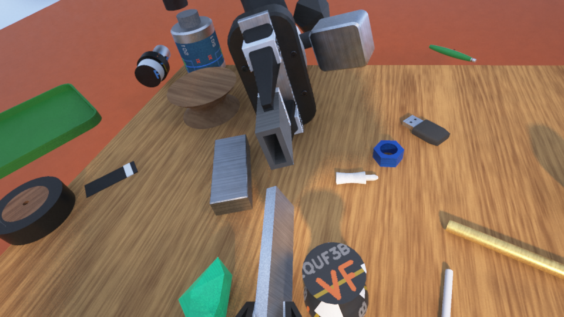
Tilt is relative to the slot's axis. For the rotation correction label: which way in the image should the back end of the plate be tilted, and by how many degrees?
Right, 4°
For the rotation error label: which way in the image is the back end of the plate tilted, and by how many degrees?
Left, 4°
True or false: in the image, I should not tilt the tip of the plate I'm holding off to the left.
False
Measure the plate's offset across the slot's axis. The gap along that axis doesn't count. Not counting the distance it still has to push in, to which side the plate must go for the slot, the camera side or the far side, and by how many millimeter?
To the camera side, 9.3 mm.
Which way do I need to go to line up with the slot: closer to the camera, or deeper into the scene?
Closer to the camera.
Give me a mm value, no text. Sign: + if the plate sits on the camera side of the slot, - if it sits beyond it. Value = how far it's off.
-9.3
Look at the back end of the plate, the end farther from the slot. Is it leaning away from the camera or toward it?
Away
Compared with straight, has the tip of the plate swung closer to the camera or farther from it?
closer
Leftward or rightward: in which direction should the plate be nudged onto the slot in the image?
Leftward
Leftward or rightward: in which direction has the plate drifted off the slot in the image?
Rightward
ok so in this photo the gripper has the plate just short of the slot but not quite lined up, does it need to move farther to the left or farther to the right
farther to the left
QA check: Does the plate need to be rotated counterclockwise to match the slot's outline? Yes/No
No
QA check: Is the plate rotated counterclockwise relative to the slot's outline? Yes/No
Yes
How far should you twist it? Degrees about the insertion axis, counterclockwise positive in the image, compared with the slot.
-11
